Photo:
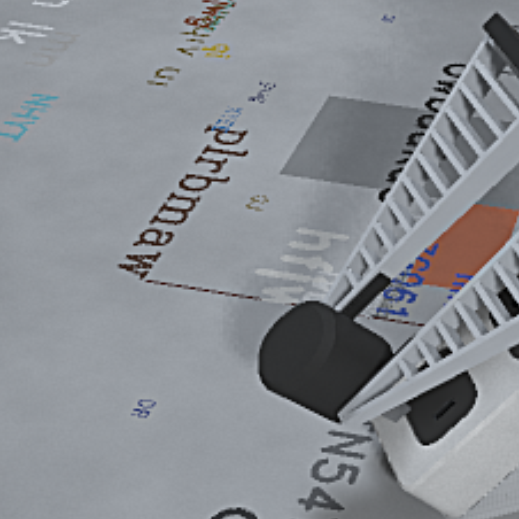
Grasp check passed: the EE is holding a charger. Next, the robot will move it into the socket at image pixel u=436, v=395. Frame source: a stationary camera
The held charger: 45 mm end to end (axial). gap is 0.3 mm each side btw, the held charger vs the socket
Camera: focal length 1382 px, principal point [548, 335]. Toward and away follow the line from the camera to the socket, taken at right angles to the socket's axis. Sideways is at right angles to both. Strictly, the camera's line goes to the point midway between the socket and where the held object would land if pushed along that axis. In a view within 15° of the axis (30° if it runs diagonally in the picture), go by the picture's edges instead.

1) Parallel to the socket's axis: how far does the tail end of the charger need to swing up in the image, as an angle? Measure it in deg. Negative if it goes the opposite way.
4
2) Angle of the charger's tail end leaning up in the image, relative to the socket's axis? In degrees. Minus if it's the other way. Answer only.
-4
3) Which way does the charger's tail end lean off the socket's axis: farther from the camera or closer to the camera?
closer
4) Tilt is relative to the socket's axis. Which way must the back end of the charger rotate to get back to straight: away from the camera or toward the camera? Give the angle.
Away from the camera, 6°
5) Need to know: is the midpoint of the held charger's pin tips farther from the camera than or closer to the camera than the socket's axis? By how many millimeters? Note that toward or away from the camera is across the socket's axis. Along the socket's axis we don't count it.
farther, 12 mm
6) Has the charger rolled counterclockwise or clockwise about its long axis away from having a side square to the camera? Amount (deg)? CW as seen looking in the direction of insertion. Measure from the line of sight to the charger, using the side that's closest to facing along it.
clockwise, 24°
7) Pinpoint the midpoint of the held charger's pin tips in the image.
[395, 399]
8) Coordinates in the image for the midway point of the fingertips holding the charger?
[325, 383]
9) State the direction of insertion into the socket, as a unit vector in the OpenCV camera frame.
[0.56, 0.46, 0.69]
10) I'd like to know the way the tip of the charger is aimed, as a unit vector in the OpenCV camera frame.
[0.53, 0.37, 0.76]
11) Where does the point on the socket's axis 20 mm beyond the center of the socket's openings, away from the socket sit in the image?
[391, 363]
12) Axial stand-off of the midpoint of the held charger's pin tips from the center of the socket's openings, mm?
2 mm
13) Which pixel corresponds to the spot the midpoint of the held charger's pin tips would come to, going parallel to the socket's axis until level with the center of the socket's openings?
[399, 402]
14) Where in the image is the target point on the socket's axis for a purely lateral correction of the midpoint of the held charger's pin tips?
[432, 392]
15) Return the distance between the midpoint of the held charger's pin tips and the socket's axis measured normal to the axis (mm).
14 mm
